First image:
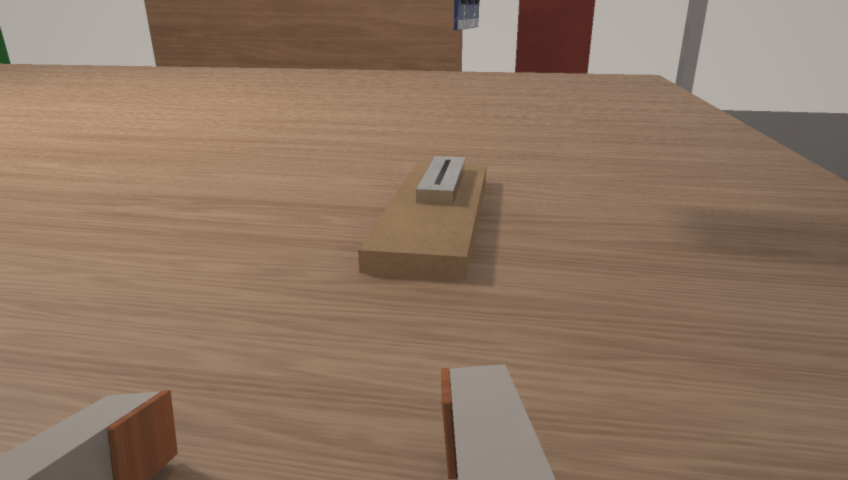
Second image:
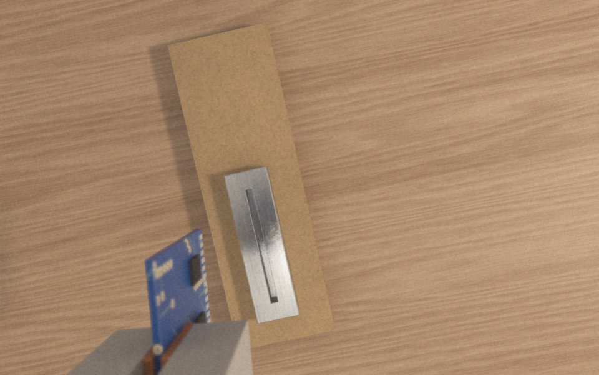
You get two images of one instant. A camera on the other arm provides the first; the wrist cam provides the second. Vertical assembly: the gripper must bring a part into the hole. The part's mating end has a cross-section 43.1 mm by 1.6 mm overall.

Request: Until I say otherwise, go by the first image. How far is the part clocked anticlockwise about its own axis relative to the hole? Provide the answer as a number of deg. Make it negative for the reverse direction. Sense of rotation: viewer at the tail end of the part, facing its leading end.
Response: -8

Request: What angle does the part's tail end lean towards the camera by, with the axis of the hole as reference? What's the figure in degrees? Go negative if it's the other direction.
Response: 0

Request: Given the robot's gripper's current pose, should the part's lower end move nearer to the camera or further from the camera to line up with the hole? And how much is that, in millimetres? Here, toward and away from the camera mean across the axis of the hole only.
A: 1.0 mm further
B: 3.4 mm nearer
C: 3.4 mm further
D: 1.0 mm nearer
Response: B

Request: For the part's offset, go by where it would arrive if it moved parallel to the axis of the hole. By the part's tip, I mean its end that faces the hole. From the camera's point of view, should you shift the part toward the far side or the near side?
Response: The near side
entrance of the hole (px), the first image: (442, 171)
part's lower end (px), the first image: (467, 28)
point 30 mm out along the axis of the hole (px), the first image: (443, 108)
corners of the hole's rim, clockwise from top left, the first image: (445, 159), (450, 159), (439, 184), (433, 184)
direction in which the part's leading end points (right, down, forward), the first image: [0.00, 0.92, 0.39]
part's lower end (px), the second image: (206, 310)
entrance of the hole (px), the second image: (261, 246)
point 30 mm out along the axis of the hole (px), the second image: (252, 261)
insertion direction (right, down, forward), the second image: [0.02, -0.05, 1.00]
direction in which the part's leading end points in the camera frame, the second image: [0.02, -0.05, 1.00]
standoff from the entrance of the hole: 64.6 mm
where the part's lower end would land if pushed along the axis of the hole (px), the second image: (239, 262)
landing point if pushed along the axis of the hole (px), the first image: (463, 169)

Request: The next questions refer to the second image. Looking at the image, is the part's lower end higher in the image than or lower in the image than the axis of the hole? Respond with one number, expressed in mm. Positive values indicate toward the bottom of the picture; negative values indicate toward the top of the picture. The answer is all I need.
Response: 6.4

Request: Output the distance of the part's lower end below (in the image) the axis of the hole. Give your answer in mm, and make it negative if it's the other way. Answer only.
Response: 6.4
